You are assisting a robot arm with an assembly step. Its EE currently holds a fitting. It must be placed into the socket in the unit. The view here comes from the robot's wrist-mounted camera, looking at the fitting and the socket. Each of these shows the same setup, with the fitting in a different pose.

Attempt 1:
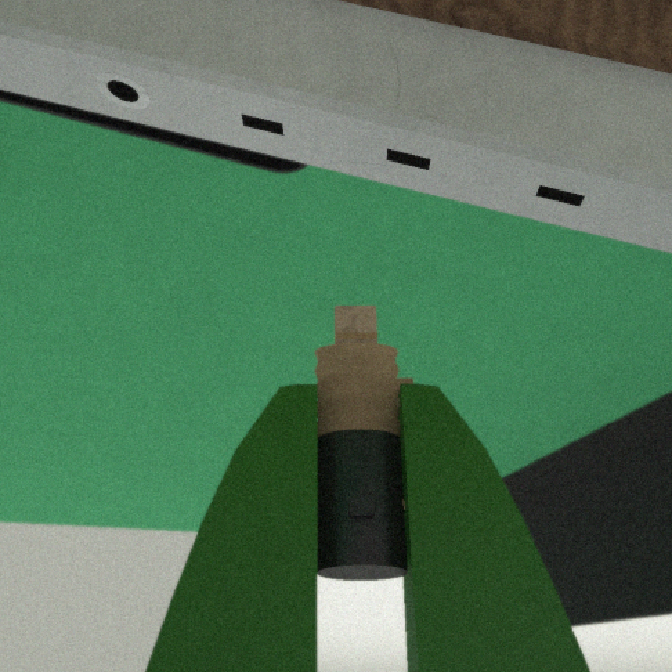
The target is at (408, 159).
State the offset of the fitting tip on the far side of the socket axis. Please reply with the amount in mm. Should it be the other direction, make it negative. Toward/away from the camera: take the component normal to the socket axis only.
1
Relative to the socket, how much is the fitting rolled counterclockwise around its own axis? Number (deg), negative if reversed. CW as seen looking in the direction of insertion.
0.8
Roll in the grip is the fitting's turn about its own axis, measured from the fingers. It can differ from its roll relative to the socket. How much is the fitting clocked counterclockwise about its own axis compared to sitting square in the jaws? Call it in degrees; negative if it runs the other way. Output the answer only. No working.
0.8
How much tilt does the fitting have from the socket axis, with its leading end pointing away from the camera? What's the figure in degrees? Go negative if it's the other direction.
13.4
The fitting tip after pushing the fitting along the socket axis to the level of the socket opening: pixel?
(401, 159)
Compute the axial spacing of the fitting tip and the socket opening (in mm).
28

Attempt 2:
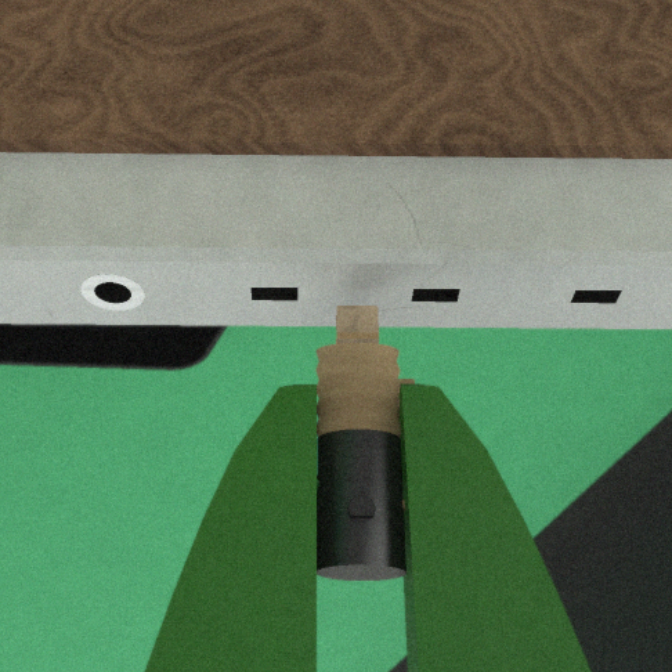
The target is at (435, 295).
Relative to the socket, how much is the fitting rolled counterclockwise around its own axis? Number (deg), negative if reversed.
0.6
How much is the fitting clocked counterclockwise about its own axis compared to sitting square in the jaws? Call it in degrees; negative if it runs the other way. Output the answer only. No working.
0.0
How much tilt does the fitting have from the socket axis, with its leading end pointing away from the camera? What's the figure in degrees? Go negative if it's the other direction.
0.0
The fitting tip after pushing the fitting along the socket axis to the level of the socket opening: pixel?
(356, 295)
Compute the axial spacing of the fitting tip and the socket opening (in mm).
3

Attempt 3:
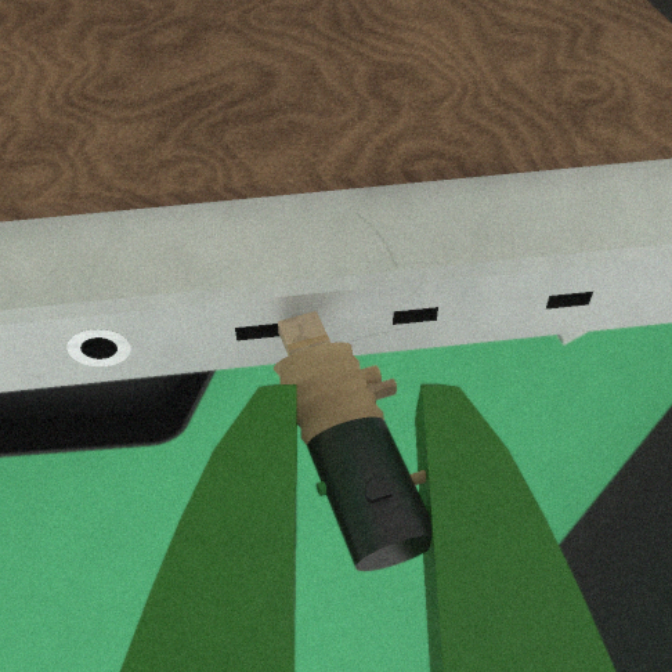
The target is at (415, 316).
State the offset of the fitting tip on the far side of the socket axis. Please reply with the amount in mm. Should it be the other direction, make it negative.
-5
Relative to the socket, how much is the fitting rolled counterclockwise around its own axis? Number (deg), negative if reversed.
-1.1
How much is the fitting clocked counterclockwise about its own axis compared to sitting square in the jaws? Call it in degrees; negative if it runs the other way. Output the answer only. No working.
0.7
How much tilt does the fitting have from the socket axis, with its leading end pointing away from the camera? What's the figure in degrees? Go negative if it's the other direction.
0.3
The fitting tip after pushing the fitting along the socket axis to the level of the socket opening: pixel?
(296, 316)
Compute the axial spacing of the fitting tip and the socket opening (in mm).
1

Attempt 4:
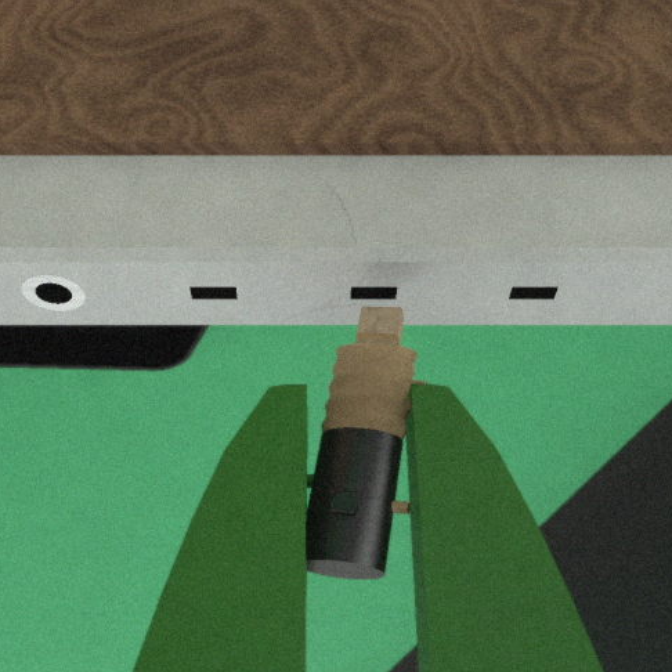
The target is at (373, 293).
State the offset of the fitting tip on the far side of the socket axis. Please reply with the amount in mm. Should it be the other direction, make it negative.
0
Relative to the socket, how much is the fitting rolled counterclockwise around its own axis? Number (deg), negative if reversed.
11.8
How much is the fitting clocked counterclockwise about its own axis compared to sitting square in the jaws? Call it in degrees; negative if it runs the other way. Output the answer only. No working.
11.8
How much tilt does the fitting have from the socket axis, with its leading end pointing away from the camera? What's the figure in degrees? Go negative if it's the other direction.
1.2
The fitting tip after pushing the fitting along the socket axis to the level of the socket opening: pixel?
(382, 291)
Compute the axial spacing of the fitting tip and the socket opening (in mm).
4

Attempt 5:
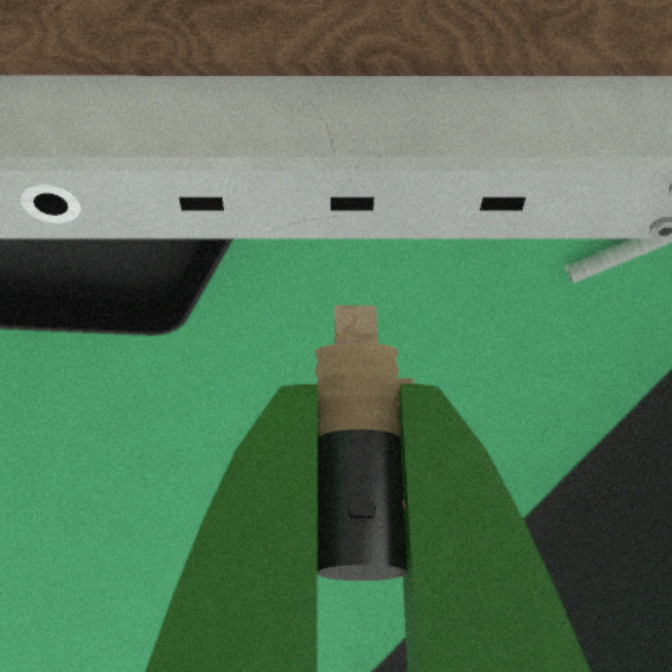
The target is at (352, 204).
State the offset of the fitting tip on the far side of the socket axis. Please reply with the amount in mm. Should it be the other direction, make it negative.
0
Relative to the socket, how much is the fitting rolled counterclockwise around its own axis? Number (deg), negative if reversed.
0.0
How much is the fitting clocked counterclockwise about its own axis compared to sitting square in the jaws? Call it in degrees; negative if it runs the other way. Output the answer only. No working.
0.0
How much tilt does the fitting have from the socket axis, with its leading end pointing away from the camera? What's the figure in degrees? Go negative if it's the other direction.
0.0
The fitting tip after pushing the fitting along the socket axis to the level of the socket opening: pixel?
(352, 204)
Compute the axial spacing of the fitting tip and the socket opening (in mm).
22

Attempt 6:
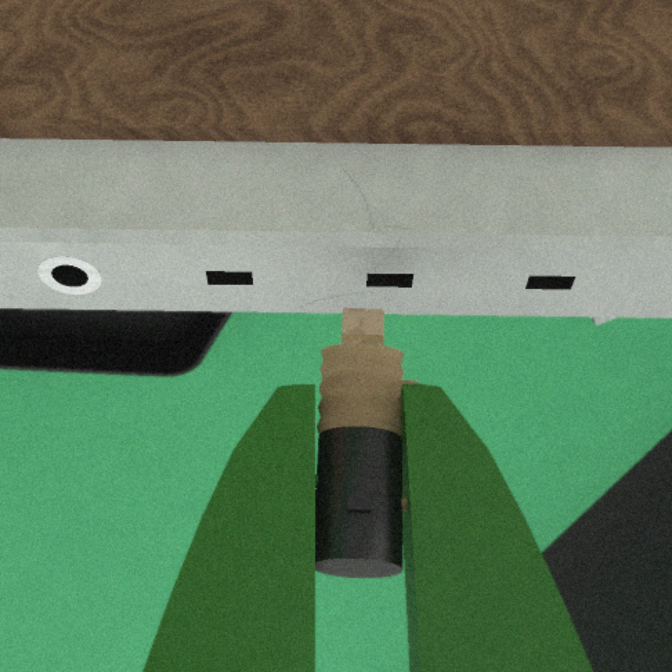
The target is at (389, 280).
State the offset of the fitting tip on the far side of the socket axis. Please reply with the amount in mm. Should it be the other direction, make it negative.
2
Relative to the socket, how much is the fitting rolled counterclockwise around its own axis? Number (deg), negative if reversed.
0.0
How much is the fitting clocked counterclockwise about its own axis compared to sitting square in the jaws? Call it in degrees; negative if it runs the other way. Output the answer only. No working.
-0.1
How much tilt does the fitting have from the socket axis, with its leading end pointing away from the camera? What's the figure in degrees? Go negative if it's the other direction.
2.3
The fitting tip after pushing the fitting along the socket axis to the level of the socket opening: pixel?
(362, 287)
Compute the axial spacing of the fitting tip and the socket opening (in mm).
5

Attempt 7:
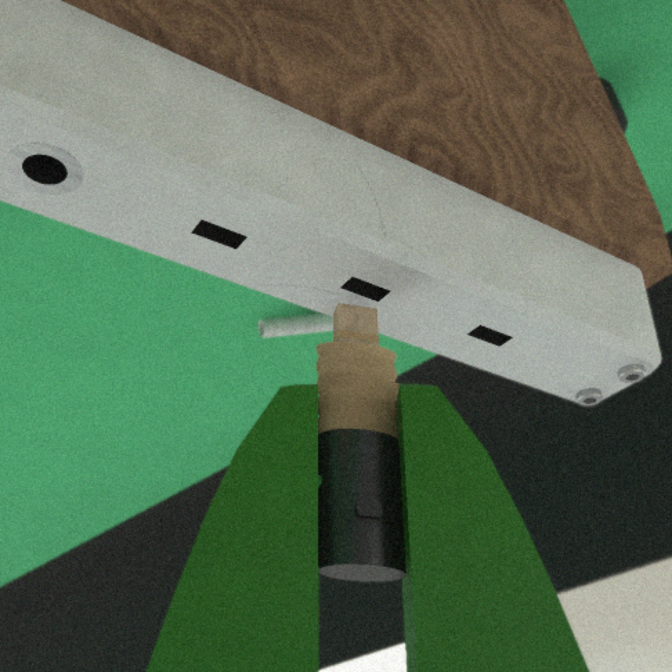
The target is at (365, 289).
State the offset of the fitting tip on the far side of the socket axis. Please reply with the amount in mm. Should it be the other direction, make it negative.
2
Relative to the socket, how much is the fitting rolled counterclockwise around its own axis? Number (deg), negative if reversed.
17.9
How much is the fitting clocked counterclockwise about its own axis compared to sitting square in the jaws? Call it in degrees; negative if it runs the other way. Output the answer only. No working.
-14.1
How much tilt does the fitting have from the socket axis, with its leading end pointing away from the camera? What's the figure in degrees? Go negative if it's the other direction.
0.0
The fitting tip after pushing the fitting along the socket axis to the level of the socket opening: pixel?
(354, 297)
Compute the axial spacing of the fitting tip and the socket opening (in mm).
2
